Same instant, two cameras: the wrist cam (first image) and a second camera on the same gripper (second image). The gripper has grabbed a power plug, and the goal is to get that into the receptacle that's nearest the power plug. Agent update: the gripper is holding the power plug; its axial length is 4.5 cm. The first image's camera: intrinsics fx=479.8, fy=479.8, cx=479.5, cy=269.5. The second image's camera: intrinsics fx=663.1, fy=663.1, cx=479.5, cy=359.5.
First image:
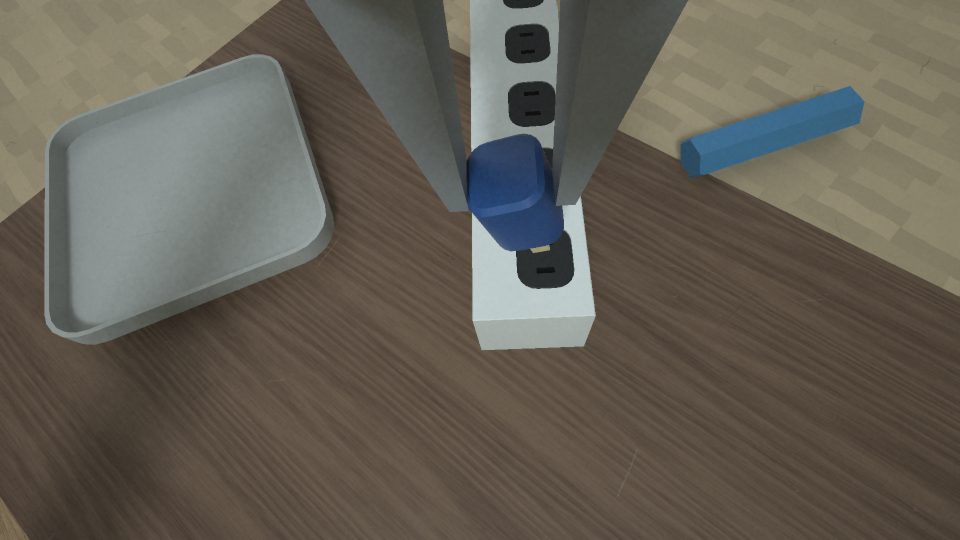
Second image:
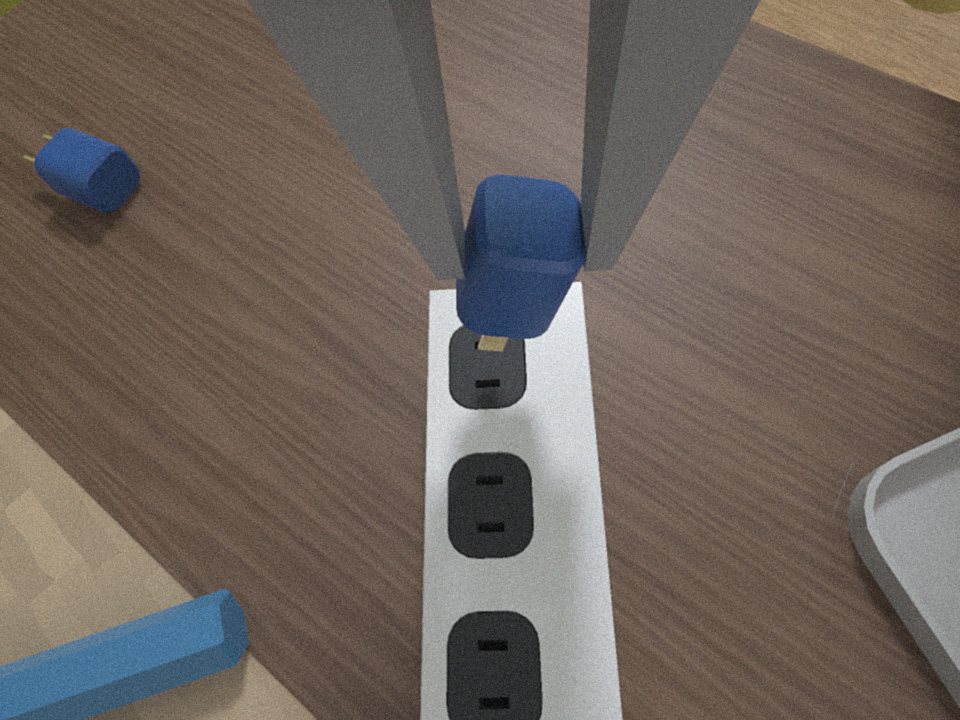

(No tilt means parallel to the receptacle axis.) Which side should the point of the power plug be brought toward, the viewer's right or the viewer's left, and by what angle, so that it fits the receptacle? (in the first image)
The viewer's left, 15°

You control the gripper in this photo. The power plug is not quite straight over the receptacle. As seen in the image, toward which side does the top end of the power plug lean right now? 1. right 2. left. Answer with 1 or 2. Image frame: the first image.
2

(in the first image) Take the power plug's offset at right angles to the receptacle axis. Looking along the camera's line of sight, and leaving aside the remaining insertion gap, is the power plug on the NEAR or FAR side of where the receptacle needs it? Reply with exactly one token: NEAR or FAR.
NEAR

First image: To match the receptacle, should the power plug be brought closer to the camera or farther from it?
Farther

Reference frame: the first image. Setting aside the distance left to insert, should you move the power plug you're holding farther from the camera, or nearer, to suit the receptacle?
Farther

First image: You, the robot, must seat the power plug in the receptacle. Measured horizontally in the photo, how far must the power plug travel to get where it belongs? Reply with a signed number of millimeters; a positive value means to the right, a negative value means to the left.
+2.1 mm

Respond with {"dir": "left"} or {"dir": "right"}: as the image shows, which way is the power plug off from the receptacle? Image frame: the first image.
{"dir": "left"}

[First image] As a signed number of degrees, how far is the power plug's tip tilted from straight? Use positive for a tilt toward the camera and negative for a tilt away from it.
-6°

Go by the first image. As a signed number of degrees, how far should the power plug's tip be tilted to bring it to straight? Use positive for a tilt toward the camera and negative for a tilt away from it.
+6°
